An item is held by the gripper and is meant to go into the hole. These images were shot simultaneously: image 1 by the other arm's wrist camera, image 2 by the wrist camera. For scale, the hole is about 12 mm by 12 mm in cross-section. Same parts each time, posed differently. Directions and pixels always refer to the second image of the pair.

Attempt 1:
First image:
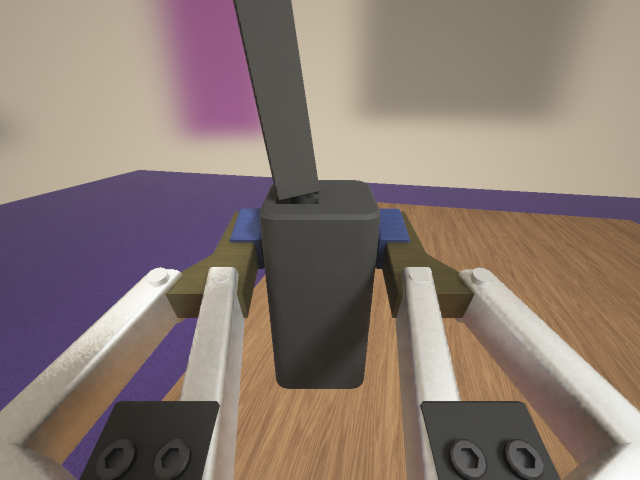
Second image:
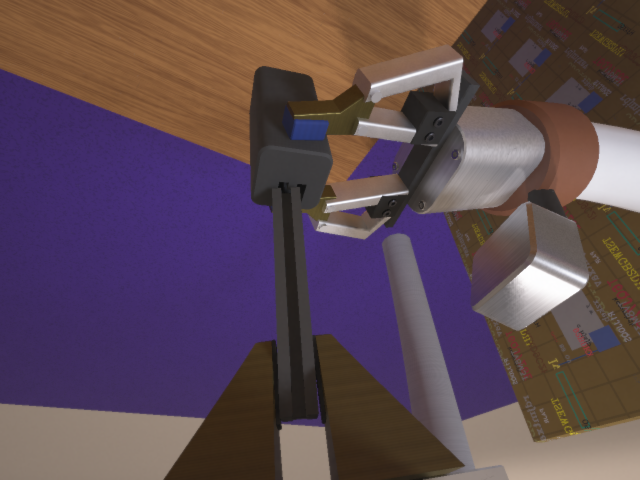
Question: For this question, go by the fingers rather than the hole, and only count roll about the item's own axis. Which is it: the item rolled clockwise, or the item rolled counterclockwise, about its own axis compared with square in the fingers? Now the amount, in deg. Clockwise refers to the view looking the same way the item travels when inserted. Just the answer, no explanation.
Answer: 0°
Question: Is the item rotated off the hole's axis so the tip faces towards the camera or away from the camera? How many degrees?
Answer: towards, 8°
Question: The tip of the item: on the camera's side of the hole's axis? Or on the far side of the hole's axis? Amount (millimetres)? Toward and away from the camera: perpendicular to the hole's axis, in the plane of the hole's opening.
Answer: 0 mm
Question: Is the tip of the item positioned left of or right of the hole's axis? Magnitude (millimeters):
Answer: left, 2 mm
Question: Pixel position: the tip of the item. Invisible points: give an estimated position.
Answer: (286, 195)
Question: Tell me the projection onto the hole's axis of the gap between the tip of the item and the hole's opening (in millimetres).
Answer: 1 mm

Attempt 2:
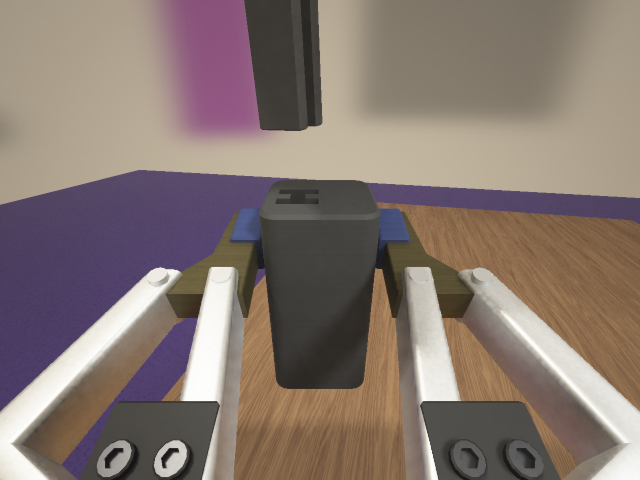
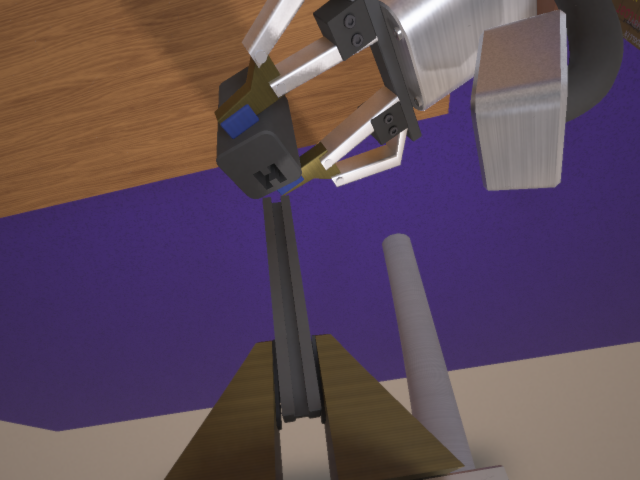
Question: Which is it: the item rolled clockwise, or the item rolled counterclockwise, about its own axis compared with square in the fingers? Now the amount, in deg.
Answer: 0°
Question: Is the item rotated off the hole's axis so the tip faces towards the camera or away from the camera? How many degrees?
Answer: towards, 3°
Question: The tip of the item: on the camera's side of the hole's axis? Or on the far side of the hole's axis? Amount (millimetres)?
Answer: 0 mm
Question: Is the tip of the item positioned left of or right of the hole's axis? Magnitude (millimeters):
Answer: right, 1 mm
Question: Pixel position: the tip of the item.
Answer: (276, 204)
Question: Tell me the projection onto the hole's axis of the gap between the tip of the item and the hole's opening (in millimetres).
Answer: 19 mm

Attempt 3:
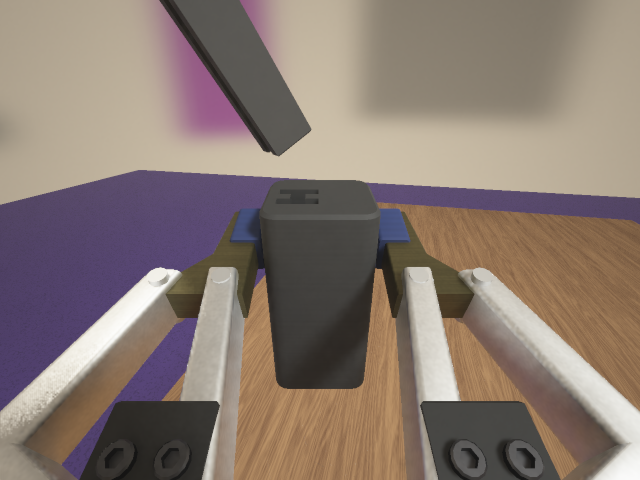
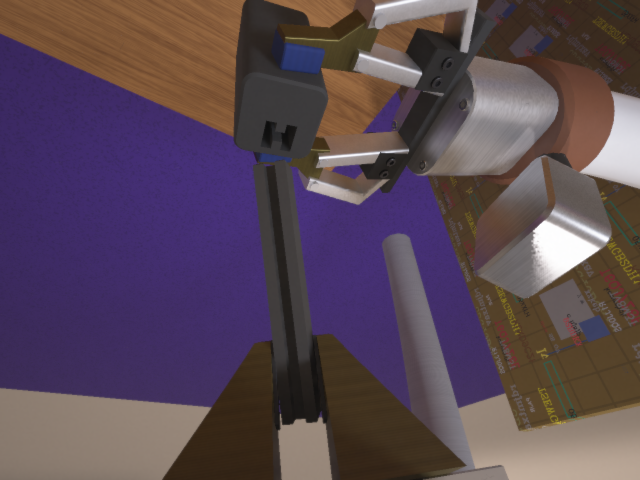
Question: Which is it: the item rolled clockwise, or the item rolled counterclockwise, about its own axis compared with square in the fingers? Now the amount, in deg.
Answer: counterclockwise, 12°
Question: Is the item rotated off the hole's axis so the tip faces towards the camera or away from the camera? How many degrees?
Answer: towards, 30°
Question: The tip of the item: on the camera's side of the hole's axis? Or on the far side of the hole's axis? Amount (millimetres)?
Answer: far side, 2 mm
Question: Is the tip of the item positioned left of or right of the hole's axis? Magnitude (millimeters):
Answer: left, 3 mm
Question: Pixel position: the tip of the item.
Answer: (272, 166)
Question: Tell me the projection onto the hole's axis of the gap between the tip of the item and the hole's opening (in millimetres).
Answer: 15 mm

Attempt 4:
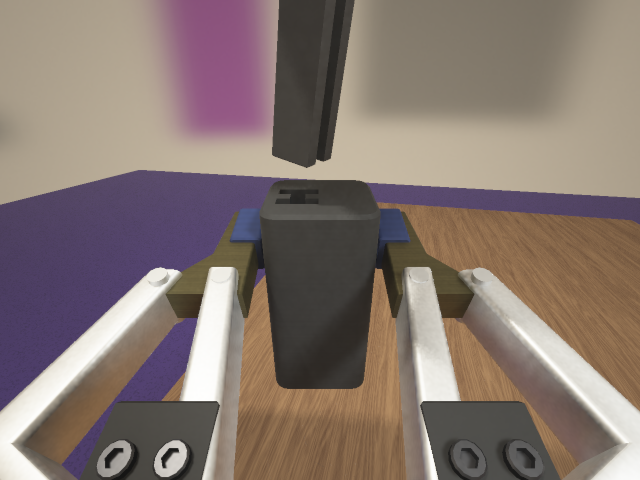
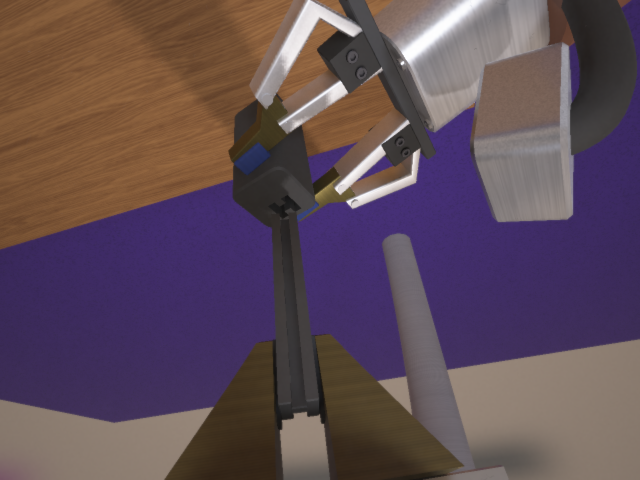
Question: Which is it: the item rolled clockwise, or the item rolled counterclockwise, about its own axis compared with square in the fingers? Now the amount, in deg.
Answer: counterclockwise, 1°
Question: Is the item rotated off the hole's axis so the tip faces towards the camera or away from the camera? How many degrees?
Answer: away, 8°
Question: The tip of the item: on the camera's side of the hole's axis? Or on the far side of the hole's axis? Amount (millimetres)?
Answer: camera's side, 1 mm
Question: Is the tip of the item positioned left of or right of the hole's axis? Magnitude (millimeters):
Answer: left, 1 mm
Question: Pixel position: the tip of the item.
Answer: (284, 222)
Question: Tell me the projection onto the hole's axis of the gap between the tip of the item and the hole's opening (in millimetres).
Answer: 11 mm

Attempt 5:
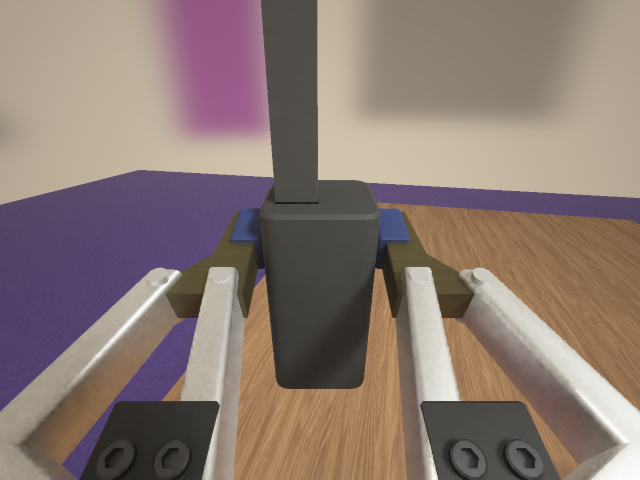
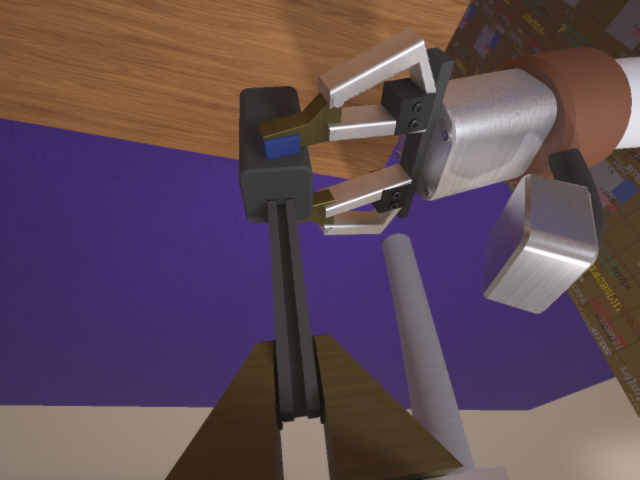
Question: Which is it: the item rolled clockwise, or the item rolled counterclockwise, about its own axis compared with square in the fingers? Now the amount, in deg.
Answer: 0°
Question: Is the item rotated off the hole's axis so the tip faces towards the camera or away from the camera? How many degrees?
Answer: 0°
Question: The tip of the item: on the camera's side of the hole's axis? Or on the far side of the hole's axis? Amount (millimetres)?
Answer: 0 mm
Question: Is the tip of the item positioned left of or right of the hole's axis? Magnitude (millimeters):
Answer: 0 mm
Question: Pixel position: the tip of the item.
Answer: (281, 208)
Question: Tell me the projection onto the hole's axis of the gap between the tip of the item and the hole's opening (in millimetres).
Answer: 0 mm

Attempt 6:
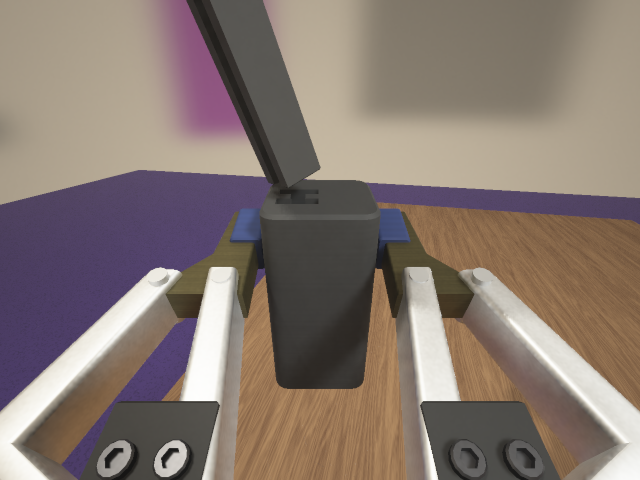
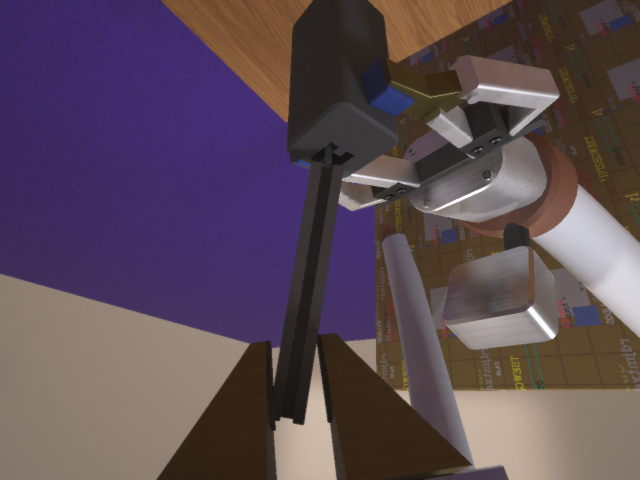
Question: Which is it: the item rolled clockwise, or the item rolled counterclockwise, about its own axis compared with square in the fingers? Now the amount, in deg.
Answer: counterclockwise, 4°
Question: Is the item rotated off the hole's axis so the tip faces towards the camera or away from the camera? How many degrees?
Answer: towards, 16°
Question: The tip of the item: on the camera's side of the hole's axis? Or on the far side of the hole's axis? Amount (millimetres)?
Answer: 0 mm
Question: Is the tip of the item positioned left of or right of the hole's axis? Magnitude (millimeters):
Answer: left, 2 mm
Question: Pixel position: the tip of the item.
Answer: (327, 168)
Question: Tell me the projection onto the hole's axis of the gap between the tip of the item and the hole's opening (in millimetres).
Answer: 5 mm
